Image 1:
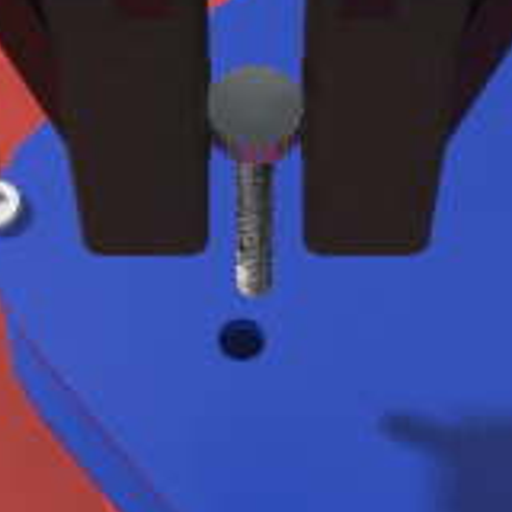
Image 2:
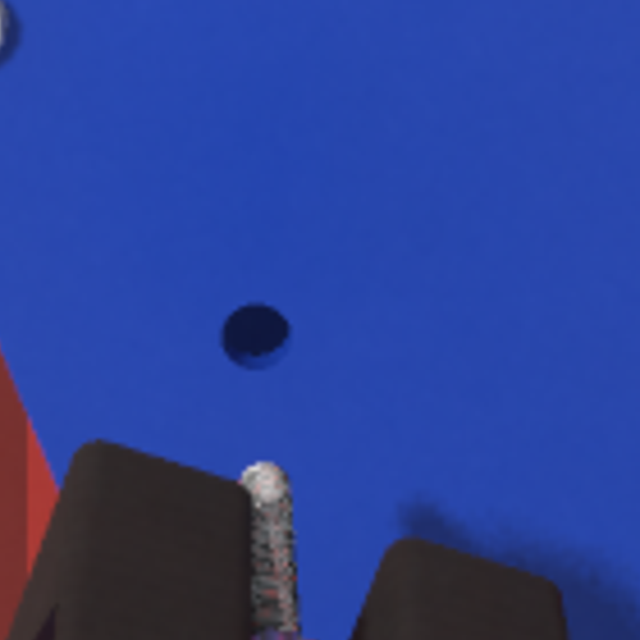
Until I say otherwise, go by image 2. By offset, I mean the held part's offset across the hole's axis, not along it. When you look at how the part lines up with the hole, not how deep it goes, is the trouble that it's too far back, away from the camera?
Yes
